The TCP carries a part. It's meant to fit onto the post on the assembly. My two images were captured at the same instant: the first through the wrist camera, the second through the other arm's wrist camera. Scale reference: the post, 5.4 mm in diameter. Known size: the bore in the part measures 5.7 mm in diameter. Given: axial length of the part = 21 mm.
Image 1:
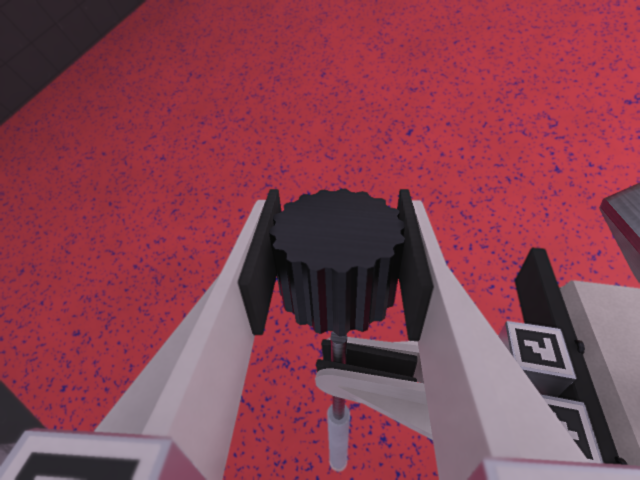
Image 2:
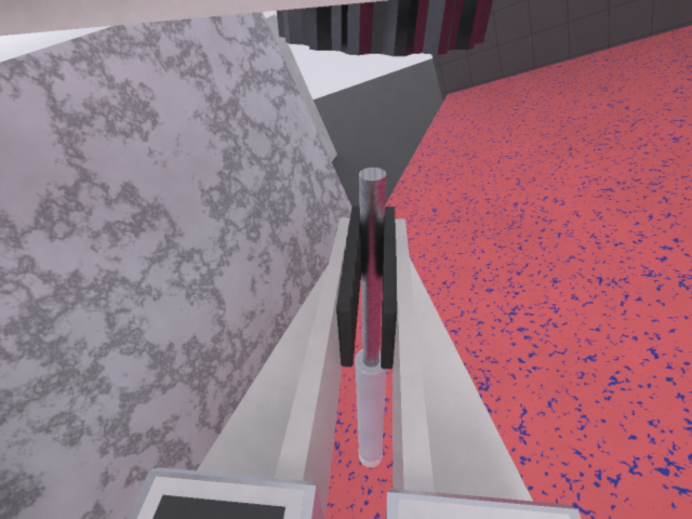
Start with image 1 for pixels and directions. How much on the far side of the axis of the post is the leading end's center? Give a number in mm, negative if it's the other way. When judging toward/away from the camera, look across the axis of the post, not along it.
1
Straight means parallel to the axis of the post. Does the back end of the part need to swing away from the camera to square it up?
No
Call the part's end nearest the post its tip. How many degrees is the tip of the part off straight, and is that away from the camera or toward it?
3°, toward the camera
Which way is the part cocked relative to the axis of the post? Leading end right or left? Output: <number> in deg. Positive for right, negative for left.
0
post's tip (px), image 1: (338, 336)
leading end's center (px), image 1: (337, 286)
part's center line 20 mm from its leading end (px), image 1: (337, 228)
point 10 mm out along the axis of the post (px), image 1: (339, 318)
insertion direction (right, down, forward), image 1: [0.04, 0.73, 0.68]
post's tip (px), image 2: (372, 173)
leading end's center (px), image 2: (379, 33)
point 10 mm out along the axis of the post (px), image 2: (372, 123)
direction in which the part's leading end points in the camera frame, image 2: [-0.01, 0.76, 0.65]
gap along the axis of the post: 24 mm
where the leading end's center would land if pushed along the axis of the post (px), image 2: (377, 172)
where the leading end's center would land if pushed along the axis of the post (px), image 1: (337, 333)
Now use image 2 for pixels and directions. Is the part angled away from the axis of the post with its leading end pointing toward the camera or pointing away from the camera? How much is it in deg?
toward, 1 degree
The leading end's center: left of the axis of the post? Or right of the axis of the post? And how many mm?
right, 1 mm
